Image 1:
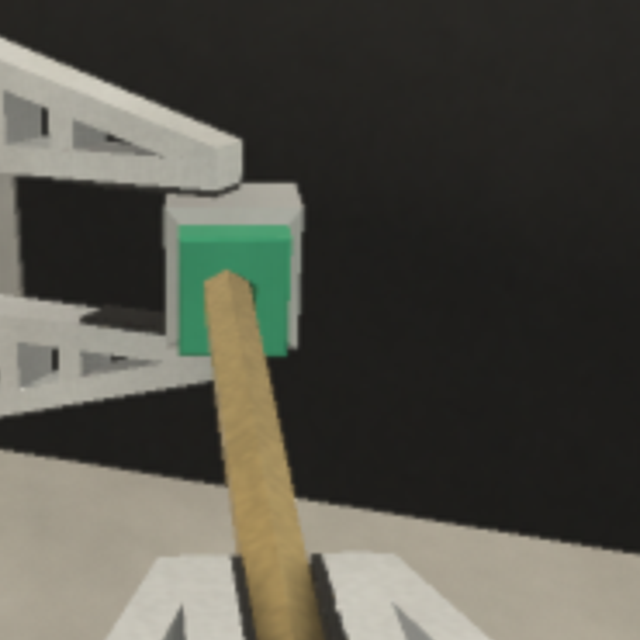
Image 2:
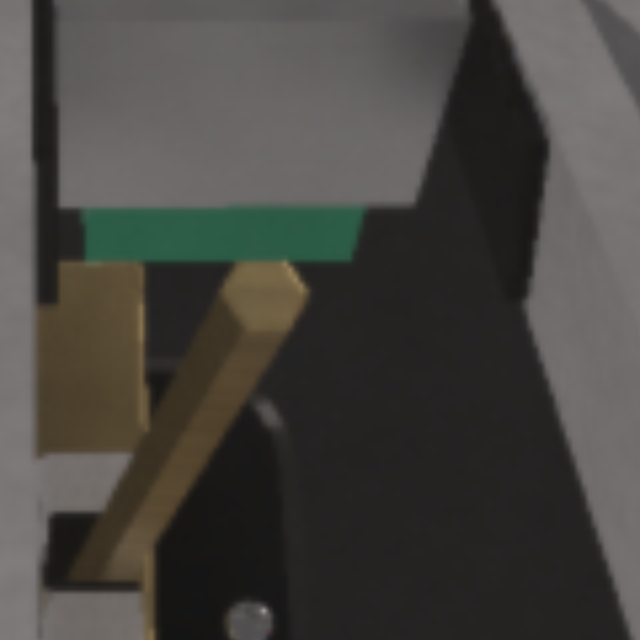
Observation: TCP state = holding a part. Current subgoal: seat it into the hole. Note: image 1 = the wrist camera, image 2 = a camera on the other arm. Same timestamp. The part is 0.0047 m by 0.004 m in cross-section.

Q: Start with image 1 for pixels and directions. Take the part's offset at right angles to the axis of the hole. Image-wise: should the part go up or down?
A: Down
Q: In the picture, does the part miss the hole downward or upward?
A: It misses upward in the picture.
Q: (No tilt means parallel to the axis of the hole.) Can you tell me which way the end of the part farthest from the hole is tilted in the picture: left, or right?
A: Right
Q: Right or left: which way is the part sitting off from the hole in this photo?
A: left
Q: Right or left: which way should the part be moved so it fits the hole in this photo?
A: right
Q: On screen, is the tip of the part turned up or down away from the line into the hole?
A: up
